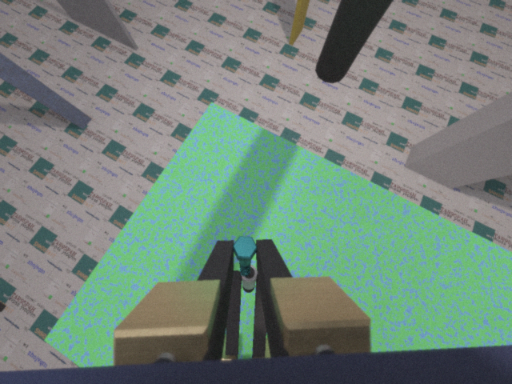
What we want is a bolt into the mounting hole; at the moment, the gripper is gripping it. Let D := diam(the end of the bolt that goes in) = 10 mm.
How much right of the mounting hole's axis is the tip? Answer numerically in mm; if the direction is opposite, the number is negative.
-4

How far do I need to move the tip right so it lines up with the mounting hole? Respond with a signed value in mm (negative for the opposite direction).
4
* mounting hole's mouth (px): [249, 272]
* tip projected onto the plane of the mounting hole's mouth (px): [245, 272]
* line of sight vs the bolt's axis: 14°
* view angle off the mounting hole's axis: 14°
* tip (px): [245, 271]

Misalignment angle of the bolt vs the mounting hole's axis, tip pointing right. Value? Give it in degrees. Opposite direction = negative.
0
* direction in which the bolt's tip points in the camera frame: [-0.03, 0.62, 0.79]
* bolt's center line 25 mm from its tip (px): [245, 263]
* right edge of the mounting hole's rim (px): [254, 272]
